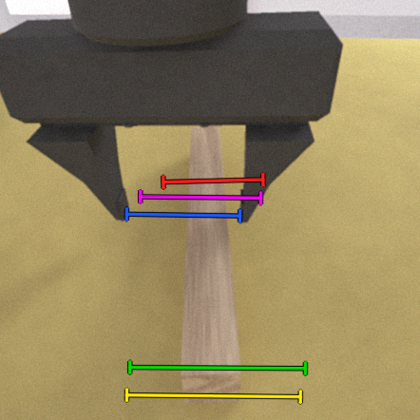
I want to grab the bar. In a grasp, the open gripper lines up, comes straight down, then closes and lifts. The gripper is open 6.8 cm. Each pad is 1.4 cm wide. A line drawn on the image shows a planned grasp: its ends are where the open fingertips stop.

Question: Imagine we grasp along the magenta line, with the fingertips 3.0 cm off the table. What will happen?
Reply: The fingers miss it, and close on air.
